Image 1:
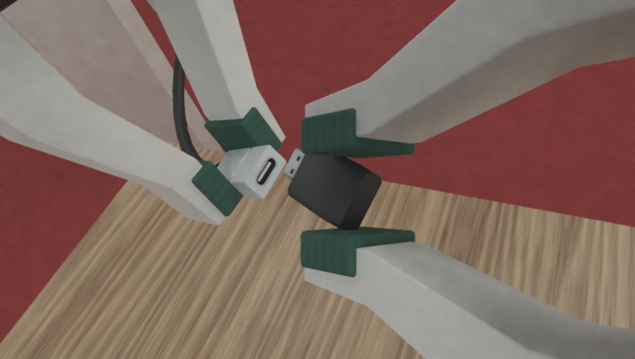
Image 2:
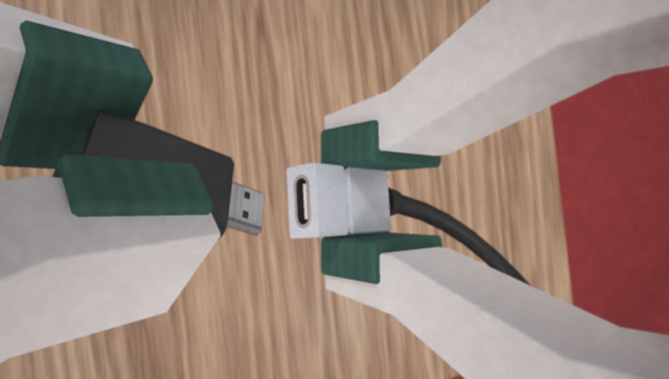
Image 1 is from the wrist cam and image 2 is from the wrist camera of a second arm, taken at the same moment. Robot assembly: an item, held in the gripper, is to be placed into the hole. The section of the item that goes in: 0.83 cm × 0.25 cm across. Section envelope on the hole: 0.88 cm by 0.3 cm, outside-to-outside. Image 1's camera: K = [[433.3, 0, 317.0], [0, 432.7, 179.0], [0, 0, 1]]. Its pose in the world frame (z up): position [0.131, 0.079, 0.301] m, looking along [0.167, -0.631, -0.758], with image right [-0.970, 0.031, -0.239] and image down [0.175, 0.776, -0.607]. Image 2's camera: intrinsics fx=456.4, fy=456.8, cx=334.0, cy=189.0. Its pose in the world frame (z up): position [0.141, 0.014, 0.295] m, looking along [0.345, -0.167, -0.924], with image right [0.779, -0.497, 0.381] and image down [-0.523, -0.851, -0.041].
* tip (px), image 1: (291, 162)
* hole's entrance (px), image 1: (266, 171)
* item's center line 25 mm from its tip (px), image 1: (352, 198)
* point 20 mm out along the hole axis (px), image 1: (312, 168)
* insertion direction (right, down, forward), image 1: [-0.65, 0.02, 0.76]
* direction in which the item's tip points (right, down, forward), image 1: [-0.58, -0.35, 0.73]
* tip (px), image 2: (260, 213)
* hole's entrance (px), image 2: (302, 201)
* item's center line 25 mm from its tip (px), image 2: (104, 162)
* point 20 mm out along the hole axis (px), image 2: (208, 200)
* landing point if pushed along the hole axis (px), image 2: (304, 213)
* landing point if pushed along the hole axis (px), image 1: (269, 164)
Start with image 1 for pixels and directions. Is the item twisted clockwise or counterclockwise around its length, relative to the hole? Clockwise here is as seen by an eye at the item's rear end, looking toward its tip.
counterclockwise
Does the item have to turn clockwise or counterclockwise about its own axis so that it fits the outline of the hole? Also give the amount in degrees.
clockwise, 19.5°
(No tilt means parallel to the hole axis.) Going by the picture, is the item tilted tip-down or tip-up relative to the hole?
tip-up
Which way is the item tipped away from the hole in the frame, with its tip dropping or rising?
rising
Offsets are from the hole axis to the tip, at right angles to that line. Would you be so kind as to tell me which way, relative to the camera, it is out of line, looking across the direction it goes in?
Away from the camera
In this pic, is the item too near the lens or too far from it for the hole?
Too far
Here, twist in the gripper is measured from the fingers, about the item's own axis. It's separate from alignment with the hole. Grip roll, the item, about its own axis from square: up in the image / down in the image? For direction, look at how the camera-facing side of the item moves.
up
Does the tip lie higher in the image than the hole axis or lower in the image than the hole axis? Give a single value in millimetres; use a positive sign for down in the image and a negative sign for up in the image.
-2
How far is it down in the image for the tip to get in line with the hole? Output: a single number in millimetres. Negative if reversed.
2
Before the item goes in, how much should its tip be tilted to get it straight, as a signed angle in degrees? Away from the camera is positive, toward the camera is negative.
-4.2°
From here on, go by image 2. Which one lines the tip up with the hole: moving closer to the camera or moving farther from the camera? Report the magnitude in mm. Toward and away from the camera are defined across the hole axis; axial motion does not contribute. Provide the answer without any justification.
farther, 1 mm
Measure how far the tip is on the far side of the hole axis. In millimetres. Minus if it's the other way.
-1
